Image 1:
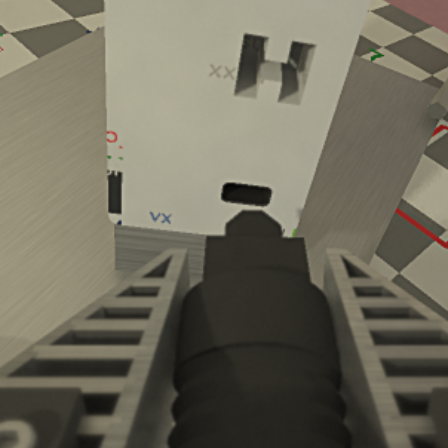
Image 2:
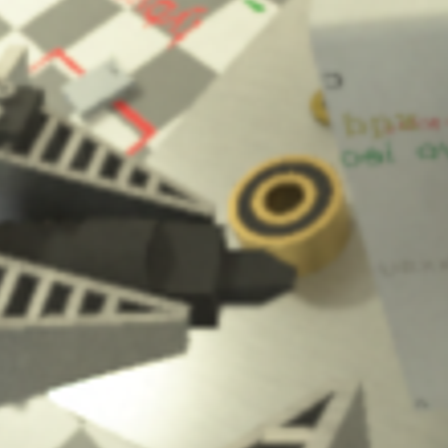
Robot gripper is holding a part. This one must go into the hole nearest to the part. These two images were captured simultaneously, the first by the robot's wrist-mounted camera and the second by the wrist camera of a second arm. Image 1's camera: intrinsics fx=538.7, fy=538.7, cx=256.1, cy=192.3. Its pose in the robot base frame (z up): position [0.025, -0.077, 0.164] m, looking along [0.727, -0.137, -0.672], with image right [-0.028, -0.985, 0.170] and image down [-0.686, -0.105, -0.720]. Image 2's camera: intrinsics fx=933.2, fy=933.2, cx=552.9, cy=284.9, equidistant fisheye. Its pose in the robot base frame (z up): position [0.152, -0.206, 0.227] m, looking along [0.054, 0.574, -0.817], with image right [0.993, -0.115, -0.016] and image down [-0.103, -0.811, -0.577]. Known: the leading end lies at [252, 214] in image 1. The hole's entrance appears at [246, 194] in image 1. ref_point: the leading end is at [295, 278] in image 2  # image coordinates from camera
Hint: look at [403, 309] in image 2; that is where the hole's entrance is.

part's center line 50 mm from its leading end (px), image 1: [259, 410]
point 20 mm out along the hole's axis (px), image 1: [245, 251]
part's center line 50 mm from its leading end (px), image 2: [62, 272]
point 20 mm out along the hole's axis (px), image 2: [311, 316]
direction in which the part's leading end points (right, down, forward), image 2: [0.98, 0.03, 0.18]
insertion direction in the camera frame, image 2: [1.00, -0.08, 0.04]
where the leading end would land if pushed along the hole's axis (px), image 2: [393, 270]
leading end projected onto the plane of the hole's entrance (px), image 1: [252, 157]
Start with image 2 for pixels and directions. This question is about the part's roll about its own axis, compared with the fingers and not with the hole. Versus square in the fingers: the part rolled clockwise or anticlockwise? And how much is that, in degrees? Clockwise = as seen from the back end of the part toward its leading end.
clockwise, 3°
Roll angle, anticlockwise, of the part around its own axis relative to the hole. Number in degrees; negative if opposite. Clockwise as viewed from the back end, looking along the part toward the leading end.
7
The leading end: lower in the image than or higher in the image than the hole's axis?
higher
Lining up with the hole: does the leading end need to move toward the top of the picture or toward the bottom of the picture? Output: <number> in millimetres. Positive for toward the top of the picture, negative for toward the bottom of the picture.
-8.0
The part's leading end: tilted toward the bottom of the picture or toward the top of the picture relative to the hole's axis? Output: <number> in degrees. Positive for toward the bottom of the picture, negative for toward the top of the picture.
6
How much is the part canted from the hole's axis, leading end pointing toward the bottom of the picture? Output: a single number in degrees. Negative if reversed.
6
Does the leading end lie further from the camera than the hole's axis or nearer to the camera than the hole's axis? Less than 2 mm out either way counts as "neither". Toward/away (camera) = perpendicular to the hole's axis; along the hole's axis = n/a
nearer
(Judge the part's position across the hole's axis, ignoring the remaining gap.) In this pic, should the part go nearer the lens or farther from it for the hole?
Farther
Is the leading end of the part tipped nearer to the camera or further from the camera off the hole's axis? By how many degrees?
further, 8°
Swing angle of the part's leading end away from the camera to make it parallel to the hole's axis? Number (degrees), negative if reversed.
-8
